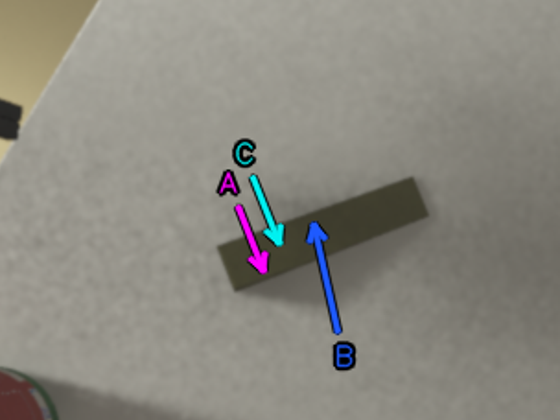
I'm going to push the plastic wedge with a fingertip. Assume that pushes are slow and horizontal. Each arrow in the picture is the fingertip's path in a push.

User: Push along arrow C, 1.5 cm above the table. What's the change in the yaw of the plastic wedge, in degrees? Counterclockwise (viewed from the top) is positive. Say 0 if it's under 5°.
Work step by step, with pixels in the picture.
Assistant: The push goes from [253, 177] to [279, 242].
In the picture, it goes mostly down.
The center of mass is at [298, 242].
The push's line passes left of the center of mass.
Pushing down, left of the center of mass, turns it counterclockwise.
Answer: 15
